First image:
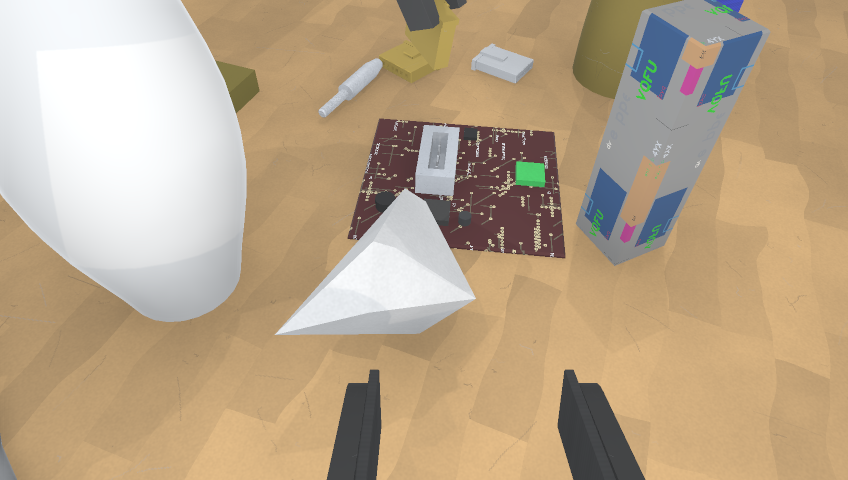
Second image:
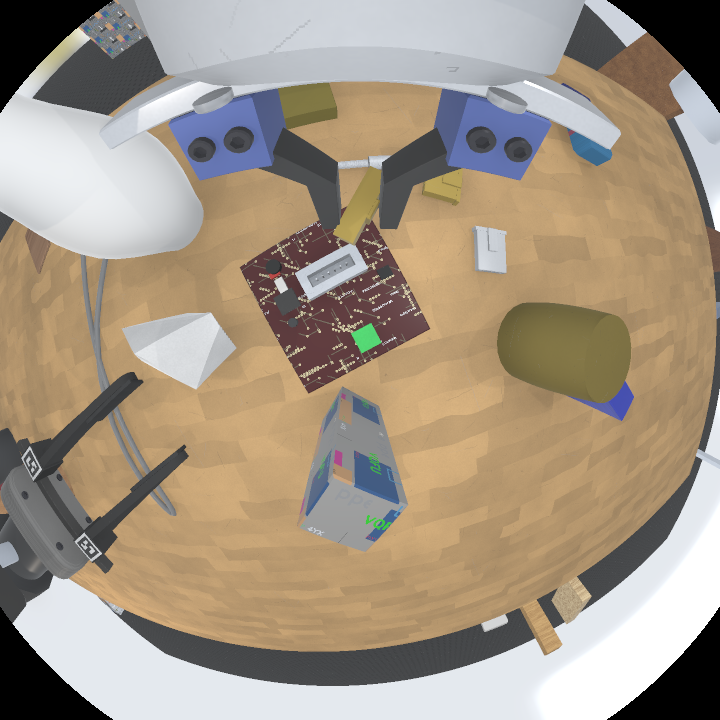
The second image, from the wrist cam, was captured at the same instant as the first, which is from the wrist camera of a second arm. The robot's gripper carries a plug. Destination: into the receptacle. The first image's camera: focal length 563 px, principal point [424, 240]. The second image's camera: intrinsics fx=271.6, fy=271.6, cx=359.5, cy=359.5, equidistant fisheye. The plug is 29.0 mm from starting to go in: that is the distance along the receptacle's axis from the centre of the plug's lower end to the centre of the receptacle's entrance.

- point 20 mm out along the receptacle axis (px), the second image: [327, 261]
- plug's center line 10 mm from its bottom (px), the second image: [361, 209]

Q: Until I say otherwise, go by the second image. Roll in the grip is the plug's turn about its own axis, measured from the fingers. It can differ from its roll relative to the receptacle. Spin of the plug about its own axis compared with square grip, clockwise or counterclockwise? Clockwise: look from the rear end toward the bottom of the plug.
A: clockwise

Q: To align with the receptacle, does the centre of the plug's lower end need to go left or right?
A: left

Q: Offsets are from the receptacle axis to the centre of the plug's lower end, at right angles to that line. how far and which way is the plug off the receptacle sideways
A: 12.0 mm right

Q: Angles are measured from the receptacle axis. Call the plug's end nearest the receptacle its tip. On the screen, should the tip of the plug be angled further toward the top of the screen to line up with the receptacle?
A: No

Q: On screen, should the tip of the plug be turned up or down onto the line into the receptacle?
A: down
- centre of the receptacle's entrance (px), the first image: [438, 150]
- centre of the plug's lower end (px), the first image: [425, 50]

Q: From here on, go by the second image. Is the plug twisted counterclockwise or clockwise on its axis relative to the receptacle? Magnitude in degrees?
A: 35° counterclockwise

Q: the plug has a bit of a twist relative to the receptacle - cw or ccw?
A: ccw
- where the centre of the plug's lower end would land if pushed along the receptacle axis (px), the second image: [358, 238]
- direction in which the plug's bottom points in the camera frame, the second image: [0.00, -0.33, 0.94]
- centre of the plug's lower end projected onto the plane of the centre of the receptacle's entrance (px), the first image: [424, 120]
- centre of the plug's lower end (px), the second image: [361, 215]
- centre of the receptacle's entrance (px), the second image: [331, 270]
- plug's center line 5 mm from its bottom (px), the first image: [427, 38]
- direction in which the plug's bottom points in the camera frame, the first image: [-0.14, 0.58, 0.80]
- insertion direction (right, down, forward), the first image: [-0.02, 0.68, 0.74]

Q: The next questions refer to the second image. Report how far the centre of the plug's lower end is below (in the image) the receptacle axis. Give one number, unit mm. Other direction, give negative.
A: -14.5

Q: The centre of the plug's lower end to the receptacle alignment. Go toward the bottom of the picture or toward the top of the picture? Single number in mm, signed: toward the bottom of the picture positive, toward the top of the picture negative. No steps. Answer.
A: 14.5
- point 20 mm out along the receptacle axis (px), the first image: [440, 103]

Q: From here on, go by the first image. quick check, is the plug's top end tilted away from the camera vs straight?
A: no
